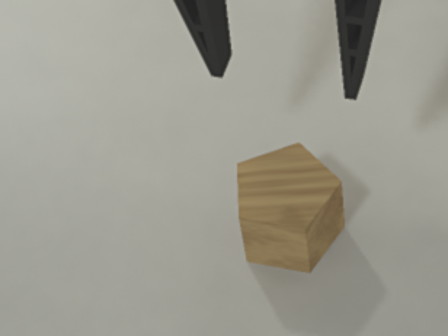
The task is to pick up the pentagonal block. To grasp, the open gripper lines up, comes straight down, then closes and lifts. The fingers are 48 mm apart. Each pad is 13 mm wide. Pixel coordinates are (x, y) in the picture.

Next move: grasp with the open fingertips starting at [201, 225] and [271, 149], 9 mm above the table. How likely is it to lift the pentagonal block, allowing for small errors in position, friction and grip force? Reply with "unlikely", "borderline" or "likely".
unlikely
